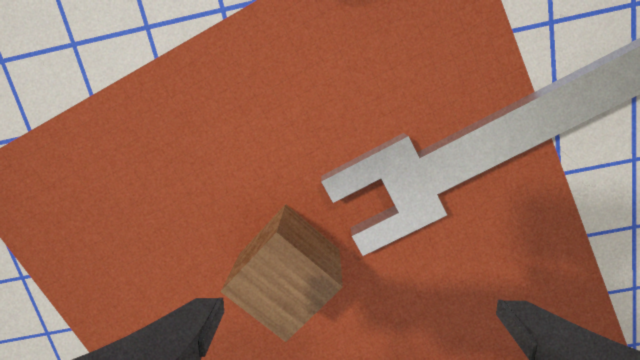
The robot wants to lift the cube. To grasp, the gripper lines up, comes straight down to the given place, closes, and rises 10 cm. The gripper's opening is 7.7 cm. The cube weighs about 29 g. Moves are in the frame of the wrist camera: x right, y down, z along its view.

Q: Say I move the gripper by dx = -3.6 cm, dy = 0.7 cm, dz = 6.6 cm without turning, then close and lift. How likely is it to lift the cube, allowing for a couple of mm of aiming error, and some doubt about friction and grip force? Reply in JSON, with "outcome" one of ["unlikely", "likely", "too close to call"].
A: {"outcome": "likely"}

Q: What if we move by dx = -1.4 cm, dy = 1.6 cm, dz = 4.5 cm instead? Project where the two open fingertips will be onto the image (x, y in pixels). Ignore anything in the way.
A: (217, 306) and (409, 308)

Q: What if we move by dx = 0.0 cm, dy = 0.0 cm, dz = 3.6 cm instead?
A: (247, 273) and (452, 275)

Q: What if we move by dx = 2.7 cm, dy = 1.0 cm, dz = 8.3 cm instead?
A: (319, 269) and (473, 270)

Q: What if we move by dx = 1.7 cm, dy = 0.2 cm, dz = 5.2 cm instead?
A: (295, 268) and (479, 269)

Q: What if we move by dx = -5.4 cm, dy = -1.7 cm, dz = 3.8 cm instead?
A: (107, 227) and (308, 228)
